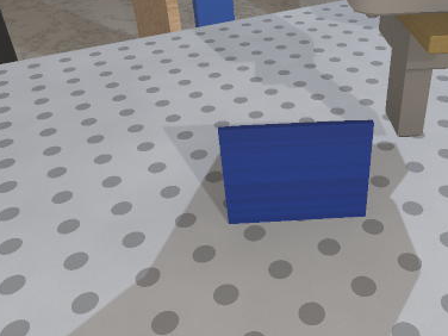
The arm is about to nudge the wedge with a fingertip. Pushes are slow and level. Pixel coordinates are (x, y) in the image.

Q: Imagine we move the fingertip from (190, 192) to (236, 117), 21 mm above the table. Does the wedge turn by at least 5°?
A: Yes.
